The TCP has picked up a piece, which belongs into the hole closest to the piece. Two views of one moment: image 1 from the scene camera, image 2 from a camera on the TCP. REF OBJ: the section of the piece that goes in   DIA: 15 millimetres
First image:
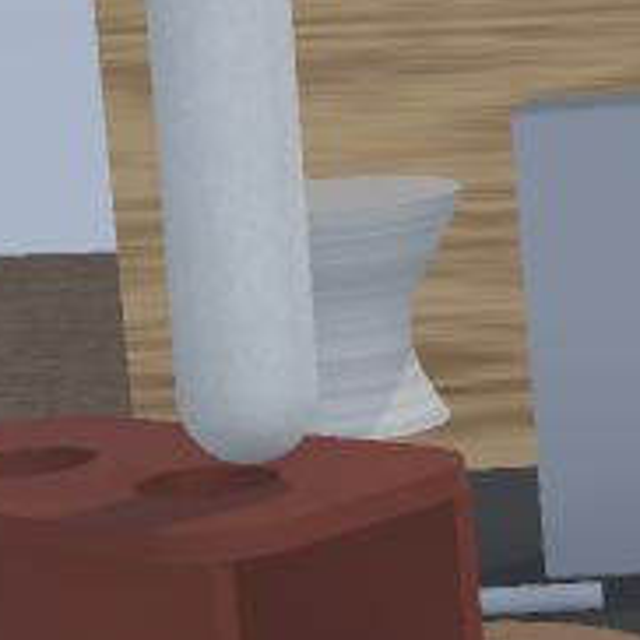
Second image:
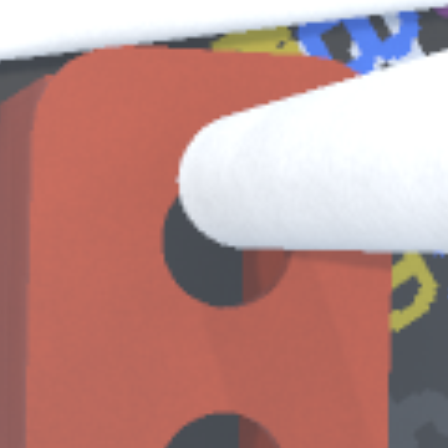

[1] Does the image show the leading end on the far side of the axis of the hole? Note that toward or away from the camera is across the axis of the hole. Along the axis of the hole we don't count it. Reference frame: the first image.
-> No

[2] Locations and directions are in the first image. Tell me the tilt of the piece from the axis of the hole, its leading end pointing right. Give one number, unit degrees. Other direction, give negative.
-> -1

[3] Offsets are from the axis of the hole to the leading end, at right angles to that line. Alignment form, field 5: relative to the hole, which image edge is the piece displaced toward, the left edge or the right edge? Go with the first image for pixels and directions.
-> Right edge

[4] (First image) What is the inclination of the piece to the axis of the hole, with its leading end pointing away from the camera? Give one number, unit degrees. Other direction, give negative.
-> -1
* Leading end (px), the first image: (252, 461)
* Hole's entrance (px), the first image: (206, 481)
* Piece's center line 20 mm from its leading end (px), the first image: (238, 275)
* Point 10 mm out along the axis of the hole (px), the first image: (198, 389)
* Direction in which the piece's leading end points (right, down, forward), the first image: [0.06, 0.99, 0.16]
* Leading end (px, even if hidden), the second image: (229, 183)
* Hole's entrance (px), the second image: (228, 240)
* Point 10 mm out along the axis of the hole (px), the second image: (251, 240)
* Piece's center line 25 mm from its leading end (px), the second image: (287, 175)
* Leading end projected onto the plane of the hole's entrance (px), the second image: (224, 183)
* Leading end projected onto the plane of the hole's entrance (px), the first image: (254, 484)

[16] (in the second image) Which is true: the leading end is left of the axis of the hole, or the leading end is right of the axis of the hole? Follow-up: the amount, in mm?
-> 0.5 mm left
